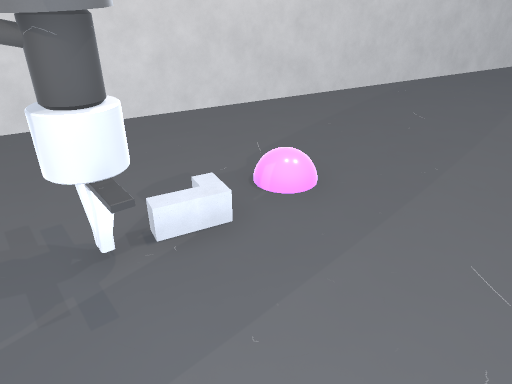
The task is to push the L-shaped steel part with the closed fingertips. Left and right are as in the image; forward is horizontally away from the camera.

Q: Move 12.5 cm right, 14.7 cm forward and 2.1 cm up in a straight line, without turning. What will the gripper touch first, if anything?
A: The L-shaped steel part
